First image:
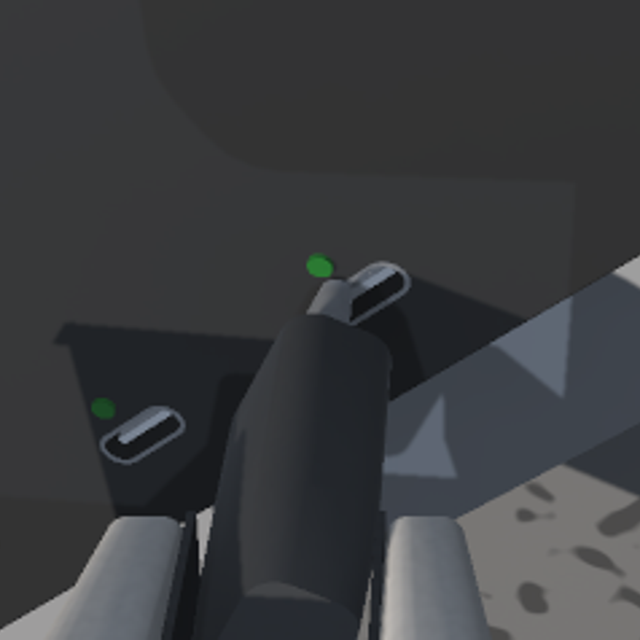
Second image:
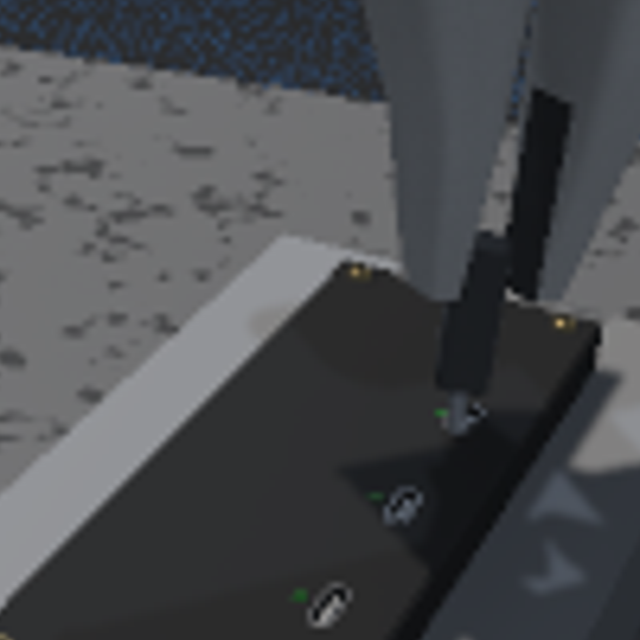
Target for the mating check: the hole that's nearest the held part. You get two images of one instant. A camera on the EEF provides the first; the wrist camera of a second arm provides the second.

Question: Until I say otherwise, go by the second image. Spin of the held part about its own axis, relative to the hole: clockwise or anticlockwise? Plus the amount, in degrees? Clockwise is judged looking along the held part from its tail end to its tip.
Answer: anticlockwise, 20°

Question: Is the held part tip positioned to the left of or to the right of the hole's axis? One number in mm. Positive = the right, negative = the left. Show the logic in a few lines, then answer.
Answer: Tip at (453, 424), hole at (465, 420)
Gap along the axis ≈ 0.9 mm
Pushed straight in, it lands at (453, 429)
Its miss has a component of 11.2 px to the left
Scale that way ≈ 6.42 px/mm
Offset = 11.2 / 6.42 = 1.7 mm
=> -1.7

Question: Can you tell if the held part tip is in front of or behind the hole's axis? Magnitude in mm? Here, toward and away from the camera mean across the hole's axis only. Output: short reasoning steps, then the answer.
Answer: The second image: tip at (453, 424), hole at (465, 420)
The first image: tip at (320, 318), hole at (360, 296)
Let g be the gap along the axis, d the offset away from the second image's camera, and s the offset to the right in the second image
s ≈ -1.7 mm
In the second image it looks -0.8 mm out along the axis: 0.87 g + 0.5 d = -0.8
In the first image it looks 2.3 mm out along the axis: 0.77 g - 0.62 d + 0.19 s = 2.3
Solving: g = 0.9 mm, d = -3.1 mm
=> in front, 3.1 mm

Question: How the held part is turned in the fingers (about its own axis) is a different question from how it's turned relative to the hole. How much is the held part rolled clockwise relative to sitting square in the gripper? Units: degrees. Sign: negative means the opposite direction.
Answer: 26

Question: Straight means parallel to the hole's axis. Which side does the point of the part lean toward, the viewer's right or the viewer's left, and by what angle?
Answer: The viewer's left, 3°

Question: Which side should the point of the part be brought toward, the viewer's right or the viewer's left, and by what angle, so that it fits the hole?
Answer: The viewer's right, 3°

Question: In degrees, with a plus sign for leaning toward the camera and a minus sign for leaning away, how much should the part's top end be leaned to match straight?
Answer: +11°

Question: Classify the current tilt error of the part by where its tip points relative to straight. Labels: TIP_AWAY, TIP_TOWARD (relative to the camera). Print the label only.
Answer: TIP_TOWARD
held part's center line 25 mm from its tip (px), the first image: (280, 612)
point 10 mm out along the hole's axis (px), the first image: (332, 410)
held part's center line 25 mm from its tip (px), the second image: (479, 262)
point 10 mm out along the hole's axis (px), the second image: (472, 363)
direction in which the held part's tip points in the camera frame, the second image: [-0.13, 0.85, 0.51]
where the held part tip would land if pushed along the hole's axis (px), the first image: (323, 309)
